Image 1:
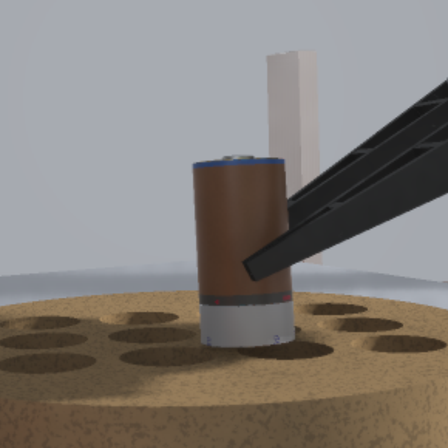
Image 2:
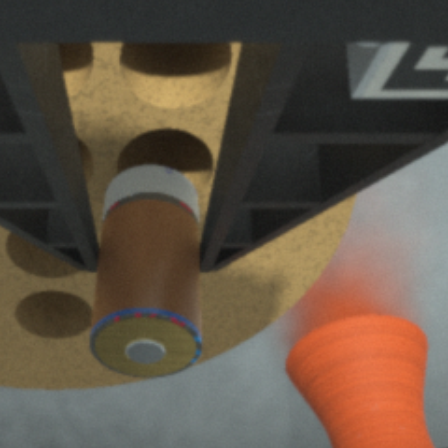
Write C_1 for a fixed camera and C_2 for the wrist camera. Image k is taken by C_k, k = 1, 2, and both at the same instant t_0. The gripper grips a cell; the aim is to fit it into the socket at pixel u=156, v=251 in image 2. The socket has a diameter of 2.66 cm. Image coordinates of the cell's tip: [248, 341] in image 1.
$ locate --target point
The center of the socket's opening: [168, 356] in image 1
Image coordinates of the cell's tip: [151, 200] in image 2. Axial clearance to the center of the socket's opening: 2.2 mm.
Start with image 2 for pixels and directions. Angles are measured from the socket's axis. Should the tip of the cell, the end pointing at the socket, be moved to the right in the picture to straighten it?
No

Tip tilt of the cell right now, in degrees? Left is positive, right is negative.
-3.6°

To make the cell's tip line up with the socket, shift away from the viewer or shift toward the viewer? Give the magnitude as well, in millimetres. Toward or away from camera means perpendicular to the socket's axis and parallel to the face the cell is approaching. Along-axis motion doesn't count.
away, 23.0 mm

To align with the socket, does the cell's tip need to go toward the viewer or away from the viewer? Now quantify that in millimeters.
away, 23.0 mm

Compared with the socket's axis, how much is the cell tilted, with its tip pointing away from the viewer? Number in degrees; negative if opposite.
-0.7

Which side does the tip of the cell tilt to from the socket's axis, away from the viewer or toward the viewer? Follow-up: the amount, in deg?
toward, 0.7°
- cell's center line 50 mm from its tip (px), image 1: [238, 160]
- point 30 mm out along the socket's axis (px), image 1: [165, 244]
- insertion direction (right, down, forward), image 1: [0.02, 1.00, -0.05]
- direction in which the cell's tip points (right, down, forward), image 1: [0.05, 0.99, -0.11]
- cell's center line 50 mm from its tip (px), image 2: [145, 348]
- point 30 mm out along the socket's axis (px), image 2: [161, 329]
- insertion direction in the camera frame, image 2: [-0.03, -0.73, 0.68]
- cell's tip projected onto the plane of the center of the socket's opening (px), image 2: [151, 195]
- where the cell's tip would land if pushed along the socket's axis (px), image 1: [248, 349]
